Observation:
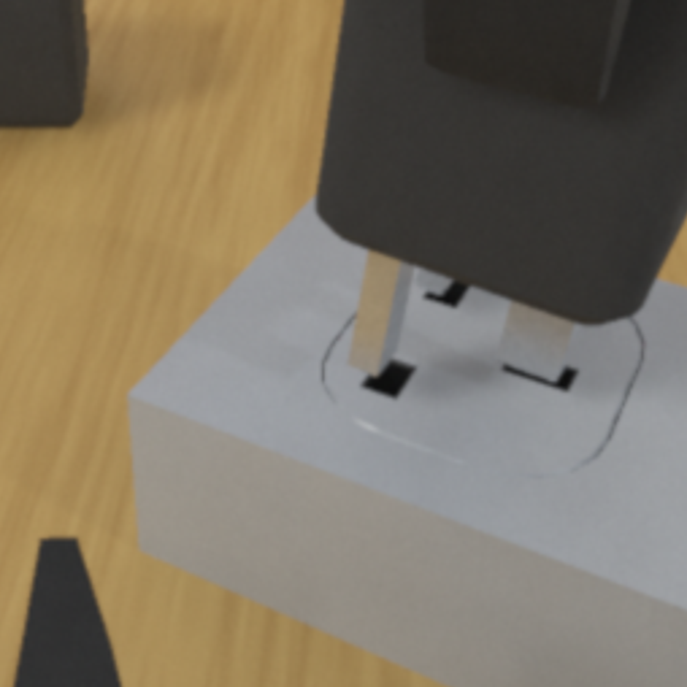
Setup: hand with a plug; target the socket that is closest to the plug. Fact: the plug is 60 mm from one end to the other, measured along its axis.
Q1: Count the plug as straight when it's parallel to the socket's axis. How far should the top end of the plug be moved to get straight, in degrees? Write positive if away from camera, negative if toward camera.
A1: -4°
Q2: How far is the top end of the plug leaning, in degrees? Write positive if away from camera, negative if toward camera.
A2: +4°
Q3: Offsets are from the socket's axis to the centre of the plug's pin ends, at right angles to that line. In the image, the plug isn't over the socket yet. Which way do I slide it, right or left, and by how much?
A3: Right, 1.8 mm
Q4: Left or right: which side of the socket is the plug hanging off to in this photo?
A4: left
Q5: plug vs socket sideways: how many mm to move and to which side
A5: 1.8 mm, right
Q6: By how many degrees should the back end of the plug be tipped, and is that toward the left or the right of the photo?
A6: 3°, toward the left.
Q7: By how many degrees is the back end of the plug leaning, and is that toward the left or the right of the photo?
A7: 3°, toward the right.
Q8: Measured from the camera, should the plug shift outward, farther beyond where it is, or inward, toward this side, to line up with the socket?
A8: Outward
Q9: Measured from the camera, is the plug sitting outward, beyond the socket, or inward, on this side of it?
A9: Inward
